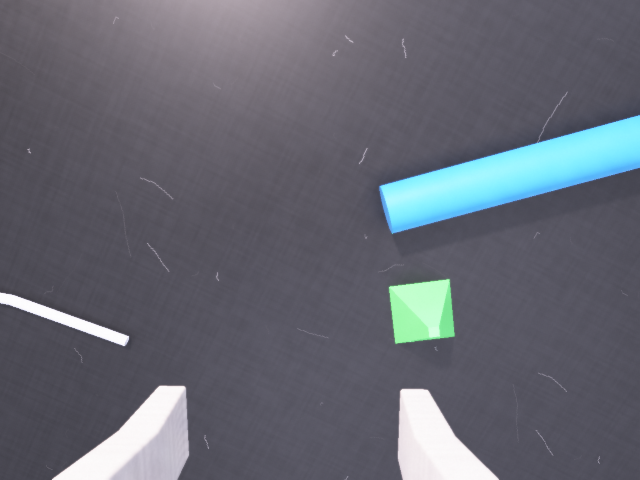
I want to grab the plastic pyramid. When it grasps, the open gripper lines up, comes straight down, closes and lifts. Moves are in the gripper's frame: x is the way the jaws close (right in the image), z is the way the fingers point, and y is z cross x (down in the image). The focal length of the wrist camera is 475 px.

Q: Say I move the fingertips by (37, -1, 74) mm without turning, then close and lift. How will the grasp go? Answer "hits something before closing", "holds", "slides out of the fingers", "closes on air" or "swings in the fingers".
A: holds

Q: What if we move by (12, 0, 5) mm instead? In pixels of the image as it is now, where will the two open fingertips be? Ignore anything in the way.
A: (230, 413) and (435, 416)

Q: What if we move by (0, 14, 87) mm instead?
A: (241, 348) and (371, 350)

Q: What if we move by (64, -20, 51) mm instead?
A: (383, 306) and (544, 307)

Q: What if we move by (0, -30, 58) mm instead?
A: (225, 276) and (380, 278)

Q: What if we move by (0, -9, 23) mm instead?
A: (206, 359) and (390, 361)

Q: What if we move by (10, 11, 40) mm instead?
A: (244, 391) and (408, 393)

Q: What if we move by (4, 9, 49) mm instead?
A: (233, 375) and (390, 378)

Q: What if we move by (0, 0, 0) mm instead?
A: (187, 421) and (399, 424)
